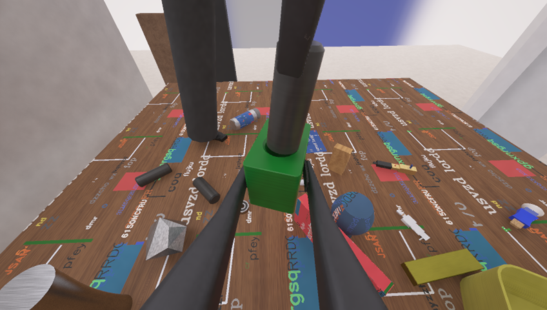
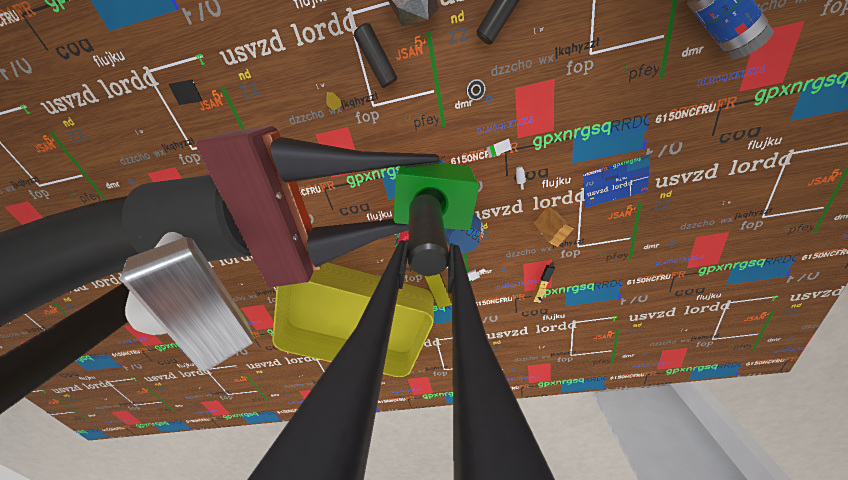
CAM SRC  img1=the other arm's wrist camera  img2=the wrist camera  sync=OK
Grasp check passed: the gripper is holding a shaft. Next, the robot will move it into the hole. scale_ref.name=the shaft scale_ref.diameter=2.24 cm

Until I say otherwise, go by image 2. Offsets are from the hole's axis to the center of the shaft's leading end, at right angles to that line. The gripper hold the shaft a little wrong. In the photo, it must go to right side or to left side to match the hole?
Right side

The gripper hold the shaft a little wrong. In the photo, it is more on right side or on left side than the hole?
Left side

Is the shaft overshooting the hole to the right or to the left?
left

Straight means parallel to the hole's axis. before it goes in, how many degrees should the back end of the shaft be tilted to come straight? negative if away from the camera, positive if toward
+5.7°

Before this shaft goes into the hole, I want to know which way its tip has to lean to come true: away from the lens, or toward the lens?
Away from the lens

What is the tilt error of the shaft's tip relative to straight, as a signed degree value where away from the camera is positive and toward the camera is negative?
-5.7°

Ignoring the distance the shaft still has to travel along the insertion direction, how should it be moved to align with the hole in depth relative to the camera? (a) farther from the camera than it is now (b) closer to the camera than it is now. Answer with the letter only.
b

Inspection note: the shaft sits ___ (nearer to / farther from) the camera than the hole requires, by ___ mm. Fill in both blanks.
Farther from, 2 mm

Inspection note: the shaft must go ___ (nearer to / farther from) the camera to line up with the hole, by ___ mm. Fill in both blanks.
Nearer to, 2 mm

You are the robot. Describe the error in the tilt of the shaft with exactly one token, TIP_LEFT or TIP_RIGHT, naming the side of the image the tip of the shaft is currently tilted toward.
TIP_LEFT

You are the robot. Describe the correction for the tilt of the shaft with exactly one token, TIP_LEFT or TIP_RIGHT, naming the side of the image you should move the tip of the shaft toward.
TIP_RIGHT
